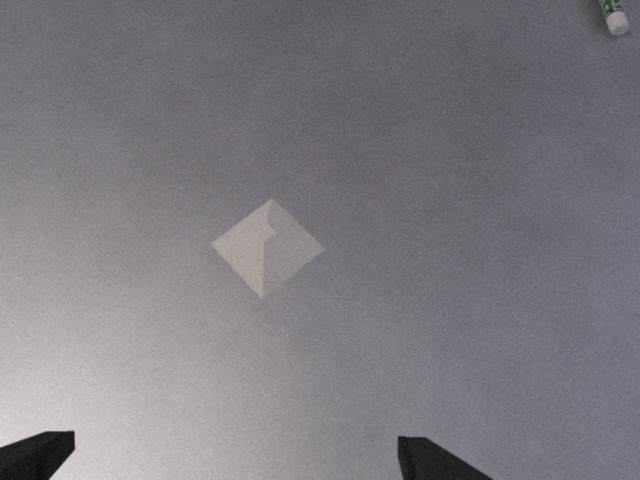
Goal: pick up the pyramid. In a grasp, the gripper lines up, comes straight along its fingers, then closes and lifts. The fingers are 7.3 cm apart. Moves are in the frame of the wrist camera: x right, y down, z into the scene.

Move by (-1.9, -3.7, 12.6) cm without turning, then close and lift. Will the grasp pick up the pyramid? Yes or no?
No

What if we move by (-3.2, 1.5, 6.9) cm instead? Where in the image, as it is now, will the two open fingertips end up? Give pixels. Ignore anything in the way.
(59, 421) and (276, 424)

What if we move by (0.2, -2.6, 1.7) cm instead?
(107, 317) and (395, 321)

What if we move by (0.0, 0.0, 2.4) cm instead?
(110, 411) and (386, 415)

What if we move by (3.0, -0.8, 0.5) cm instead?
(211, 398) and (523, 403)

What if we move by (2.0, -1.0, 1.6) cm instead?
(180, 380) and (471, 384)

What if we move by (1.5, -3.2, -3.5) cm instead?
(87, 316) and (512, 322)

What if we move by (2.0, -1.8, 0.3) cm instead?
(164, 357) and (480, 362)
